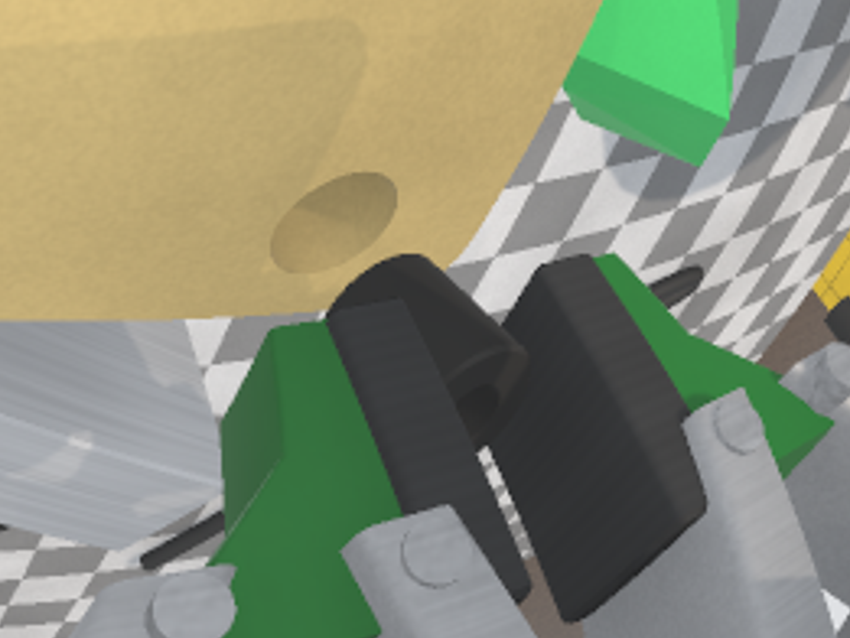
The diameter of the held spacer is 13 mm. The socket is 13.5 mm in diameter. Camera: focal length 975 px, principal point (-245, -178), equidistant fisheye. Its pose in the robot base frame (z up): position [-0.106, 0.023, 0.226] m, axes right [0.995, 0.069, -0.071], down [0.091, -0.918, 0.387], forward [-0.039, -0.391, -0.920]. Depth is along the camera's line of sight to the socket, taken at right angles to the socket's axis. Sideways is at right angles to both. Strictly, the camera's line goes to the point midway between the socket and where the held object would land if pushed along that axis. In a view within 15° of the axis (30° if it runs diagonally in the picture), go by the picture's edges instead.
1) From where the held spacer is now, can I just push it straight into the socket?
No. Tilt the held spacer's rear end 11.9 degrees left and 9.5 degrees away from the camera, pivoting on its leading end. Then push it straight in.
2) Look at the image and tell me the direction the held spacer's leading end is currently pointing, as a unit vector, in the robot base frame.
[-0.04, -0.26, -0.96]
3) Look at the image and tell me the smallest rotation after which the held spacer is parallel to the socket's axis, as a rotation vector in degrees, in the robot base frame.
[15, -3, 0]
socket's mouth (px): (335, 225)
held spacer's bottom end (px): (379, 317)
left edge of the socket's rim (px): (273, 261)
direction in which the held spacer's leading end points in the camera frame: [0.01, -0.14, 0.99]
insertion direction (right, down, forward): [0.07, -0.39, 0.92]
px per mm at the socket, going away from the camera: 5.9
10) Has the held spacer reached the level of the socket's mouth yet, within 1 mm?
no
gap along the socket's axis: 11.7 mm
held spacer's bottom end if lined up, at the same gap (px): (380, 317)
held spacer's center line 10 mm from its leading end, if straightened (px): (420, 407)
